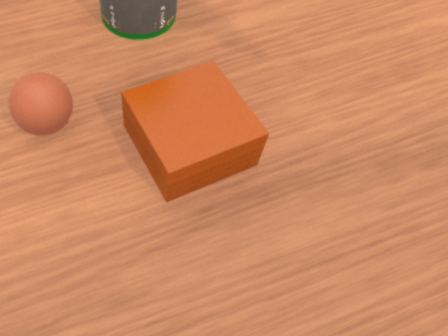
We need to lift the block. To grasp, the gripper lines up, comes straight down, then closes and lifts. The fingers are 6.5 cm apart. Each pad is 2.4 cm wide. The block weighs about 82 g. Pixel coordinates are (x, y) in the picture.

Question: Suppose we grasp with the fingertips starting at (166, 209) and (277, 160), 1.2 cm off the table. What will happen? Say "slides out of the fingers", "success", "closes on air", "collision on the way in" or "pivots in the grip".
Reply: success
